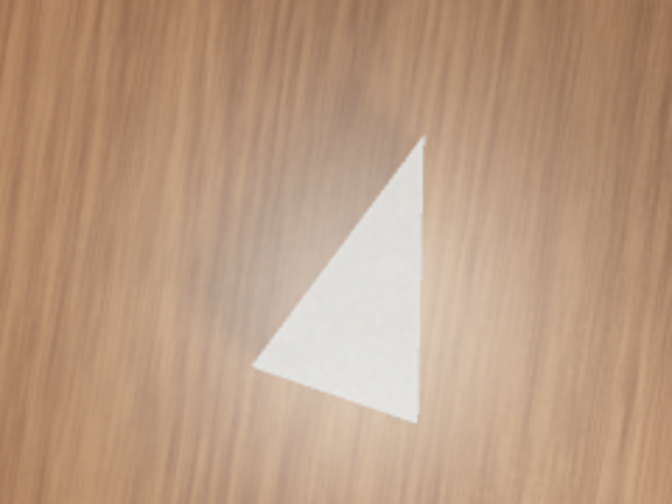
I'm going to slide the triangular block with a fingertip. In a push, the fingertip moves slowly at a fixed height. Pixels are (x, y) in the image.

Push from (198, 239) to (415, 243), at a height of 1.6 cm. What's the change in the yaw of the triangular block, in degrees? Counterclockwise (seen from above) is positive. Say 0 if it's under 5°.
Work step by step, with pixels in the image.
In the image, it goes mostly right.
The center of mass is at (363, 309).
The push's line passes above the center of mass.
Pushing right, above the center of mass, turns it clockwise.
Answer: -38
